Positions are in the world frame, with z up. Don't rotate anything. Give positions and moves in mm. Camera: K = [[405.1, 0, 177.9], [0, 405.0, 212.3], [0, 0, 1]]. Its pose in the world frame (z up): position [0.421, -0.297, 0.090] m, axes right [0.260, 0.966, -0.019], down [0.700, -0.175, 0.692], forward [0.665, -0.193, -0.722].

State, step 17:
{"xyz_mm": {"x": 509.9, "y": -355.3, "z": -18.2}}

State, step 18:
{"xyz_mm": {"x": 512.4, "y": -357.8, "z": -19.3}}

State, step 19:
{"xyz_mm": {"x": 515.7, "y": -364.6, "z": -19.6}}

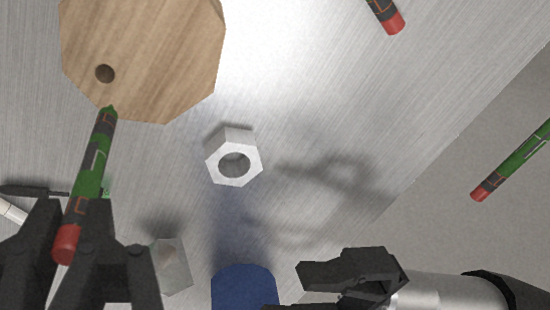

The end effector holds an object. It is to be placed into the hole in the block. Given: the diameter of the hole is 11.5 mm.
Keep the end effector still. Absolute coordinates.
{"x": 515.7, "y": -364.6, "z": -19.6}
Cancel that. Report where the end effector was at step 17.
{"x": 509.9, "y": -355.3, "z": -18.2}
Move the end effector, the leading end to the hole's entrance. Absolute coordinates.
{"x": 501.3, "y": -364.3, "z": -27.9}
